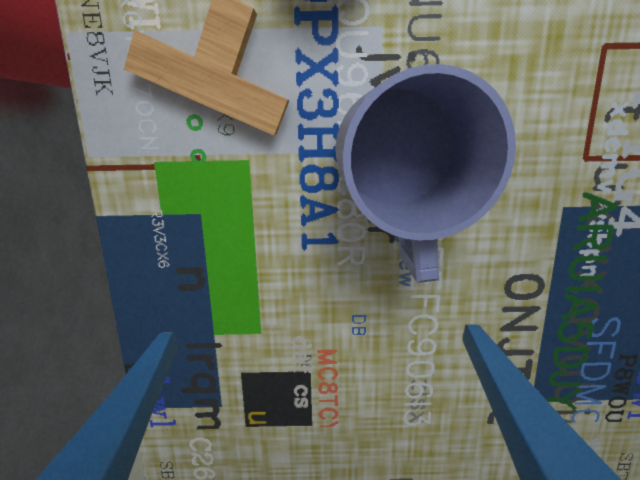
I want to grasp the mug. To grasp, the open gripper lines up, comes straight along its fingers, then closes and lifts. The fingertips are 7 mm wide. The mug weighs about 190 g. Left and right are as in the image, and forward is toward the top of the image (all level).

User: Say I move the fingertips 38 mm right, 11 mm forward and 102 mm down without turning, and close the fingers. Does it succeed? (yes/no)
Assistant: yes

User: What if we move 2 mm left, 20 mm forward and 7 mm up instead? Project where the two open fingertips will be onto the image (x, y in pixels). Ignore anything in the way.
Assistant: (148, 282) and (474, 274)

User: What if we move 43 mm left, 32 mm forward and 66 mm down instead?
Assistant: (121, 187) and (311, 182)
